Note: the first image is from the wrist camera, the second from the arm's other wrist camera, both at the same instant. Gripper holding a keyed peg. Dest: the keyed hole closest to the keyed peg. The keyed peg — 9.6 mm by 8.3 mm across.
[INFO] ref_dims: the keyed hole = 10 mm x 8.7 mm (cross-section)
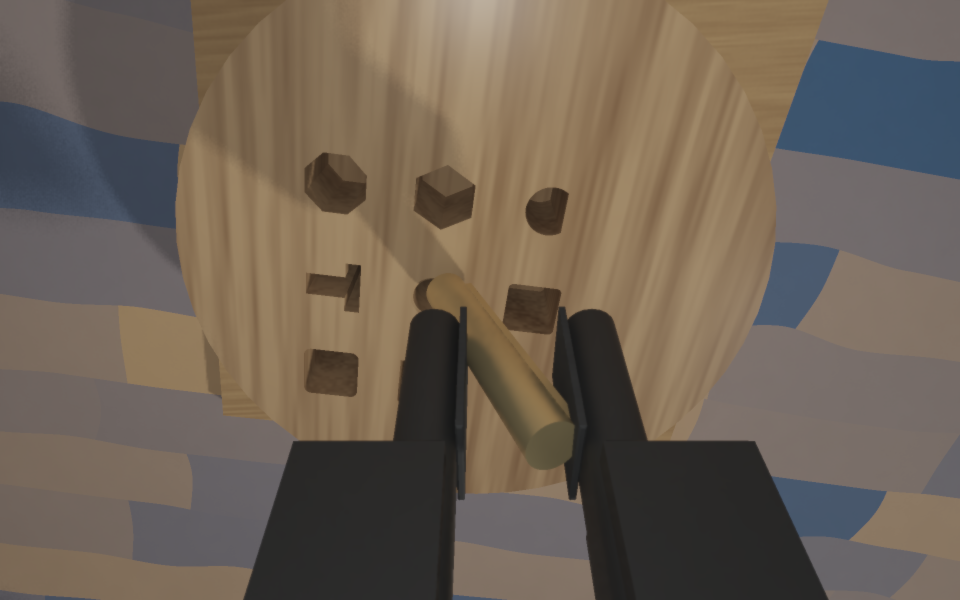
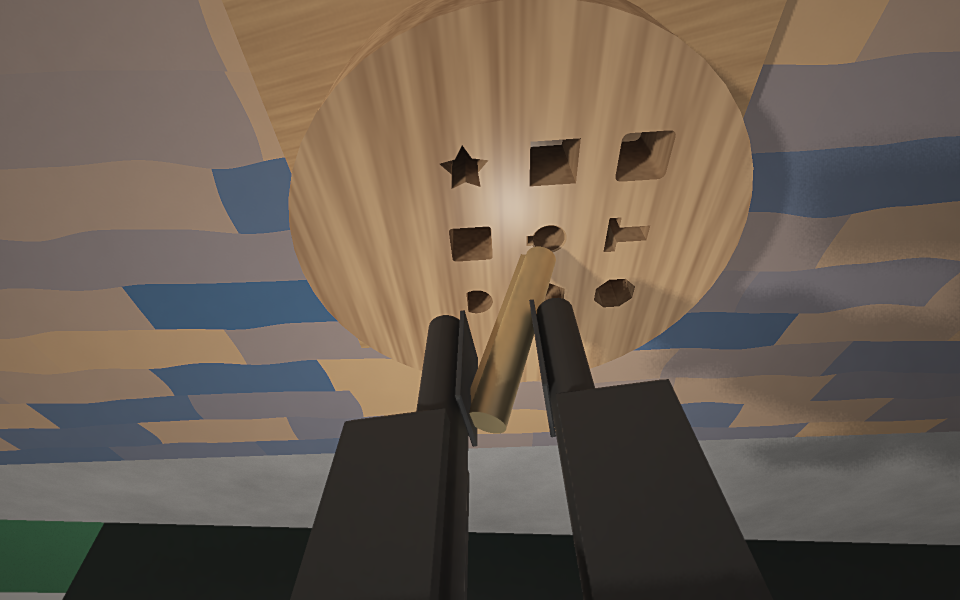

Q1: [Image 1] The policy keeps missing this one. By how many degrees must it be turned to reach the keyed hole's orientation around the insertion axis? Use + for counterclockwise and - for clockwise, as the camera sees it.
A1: -8°
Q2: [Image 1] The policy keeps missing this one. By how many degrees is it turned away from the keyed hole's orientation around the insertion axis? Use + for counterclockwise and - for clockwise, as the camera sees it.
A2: 8°
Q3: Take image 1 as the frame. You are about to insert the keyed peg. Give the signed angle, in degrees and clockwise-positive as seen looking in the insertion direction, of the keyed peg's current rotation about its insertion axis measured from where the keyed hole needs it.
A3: -8°
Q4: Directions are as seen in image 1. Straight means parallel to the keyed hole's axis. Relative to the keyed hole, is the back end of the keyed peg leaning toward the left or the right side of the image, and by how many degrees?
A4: Toward the right side, 20 degrees
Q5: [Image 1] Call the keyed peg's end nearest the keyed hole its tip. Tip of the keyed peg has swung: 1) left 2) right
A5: 1
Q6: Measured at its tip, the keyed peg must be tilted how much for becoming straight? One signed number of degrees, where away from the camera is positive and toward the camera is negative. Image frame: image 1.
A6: -3°
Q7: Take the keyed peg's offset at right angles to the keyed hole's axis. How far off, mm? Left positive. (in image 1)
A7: -2 mm
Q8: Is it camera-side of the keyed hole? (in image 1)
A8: Yes.
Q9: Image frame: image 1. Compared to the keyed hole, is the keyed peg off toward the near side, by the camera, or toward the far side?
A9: Toward the near side, 4 mm.
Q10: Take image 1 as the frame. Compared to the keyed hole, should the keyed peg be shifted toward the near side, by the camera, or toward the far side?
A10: Toward the far side, 4 mm.
